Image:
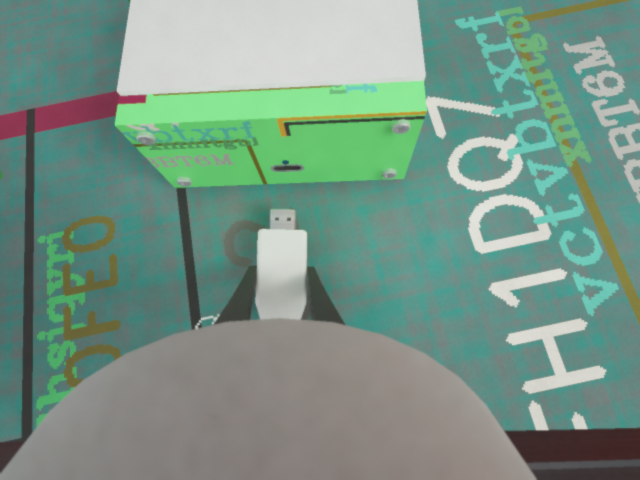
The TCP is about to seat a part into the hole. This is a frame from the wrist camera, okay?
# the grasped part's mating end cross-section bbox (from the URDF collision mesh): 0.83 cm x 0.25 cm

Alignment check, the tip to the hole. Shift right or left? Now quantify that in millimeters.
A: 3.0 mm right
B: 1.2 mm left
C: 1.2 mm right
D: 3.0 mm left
C

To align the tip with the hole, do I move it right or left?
Right

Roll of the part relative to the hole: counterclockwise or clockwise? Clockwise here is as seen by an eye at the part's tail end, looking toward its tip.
Clockwise

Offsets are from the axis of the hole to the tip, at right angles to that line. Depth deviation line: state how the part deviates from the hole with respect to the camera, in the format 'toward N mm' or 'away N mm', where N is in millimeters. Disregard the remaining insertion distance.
away 5.4 mm

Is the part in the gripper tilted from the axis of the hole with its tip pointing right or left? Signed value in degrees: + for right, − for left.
1

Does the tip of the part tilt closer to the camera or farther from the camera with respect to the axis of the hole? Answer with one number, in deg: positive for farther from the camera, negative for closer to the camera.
-6

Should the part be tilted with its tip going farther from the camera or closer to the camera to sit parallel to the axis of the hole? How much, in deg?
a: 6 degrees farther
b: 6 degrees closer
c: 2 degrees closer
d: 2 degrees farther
a

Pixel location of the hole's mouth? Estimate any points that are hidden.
[287, 168]

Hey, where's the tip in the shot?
[283, 209]

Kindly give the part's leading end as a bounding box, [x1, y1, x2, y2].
[270, 208, 296, 211]

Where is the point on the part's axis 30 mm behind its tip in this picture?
[280, 306]

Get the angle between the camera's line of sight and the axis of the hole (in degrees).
63 degrees

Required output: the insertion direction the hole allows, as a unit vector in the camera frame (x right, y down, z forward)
[-0.02, -0.96, 0.29]

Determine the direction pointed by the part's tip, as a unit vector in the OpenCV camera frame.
[0.00, -0.98, 0.19]

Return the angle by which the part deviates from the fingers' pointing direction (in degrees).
61 degrees

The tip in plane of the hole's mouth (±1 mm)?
No

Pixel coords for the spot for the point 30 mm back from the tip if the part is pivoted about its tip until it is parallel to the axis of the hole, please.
[282, 305]

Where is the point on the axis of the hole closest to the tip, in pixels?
[287, 203]

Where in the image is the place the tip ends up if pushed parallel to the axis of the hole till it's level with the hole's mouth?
[283, 175]
